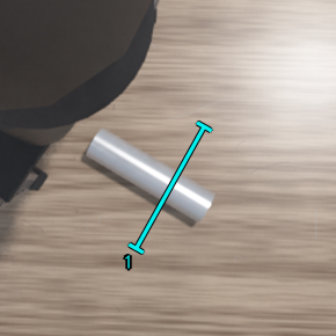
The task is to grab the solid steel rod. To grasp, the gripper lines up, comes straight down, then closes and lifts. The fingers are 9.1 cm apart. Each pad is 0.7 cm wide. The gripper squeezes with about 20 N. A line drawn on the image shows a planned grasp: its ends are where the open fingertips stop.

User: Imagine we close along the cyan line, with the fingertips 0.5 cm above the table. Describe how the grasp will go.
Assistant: It's held firmly, and lifts cleanly.
